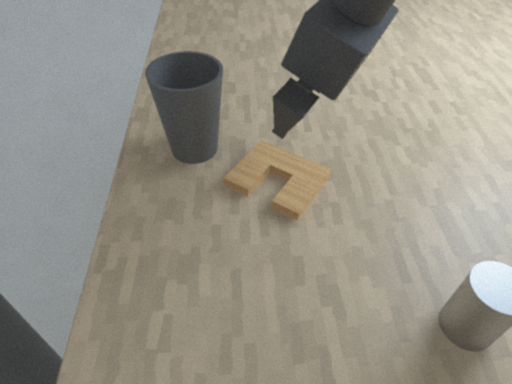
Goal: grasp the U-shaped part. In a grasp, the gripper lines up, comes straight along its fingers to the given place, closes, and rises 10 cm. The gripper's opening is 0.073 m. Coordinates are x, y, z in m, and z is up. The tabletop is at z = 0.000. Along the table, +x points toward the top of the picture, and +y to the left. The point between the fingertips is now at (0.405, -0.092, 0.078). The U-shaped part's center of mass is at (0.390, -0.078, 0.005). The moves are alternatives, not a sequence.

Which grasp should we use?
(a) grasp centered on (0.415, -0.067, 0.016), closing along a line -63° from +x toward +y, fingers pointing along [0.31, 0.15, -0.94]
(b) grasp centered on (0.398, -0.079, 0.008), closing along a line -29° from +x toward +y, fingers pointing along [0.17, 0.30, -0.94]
(b)

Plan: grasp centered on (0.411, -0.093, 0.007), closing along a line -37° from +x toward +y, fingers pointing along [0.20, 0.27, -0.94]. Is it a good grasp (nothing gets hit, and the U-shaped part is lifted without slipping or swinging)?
Yes

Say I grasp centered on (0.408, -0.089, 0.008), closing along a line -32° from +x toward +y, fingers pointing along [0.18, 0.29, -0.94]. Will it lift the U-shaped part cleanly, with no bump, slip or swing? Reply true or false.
true

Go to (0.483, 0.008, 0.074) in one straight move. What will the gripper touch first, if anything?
The cup

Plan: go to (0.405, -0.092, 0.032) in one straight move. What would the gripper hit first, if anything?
Nothing

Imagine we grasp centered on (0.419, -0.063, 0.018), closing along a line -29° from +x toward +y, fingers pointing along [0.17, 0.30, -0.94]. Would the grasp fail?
Yes.

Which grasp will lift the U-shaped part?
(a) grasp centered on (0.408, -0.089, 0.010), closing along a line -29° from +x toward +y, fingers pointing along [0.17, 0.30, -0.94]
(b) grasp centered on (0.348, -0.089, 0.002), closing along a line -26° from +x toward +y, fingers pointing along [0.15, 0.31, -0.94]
(a)

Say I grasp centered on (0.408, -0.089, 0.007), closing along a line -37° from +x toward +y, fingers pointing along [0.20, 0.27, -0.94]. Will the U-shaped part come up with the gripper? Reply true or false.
true

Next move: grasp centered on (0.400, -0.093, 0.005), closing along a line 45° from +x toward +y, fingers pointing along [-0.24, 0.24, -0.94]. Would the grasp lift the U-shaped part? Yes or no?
No

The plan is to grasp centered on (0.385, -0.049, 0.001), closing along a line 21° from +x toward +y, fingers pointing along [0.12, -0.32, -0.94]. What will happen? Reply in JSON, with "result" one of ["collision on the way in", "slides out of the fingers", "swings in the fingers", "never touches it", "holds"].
{"result": "collision on the way in"}
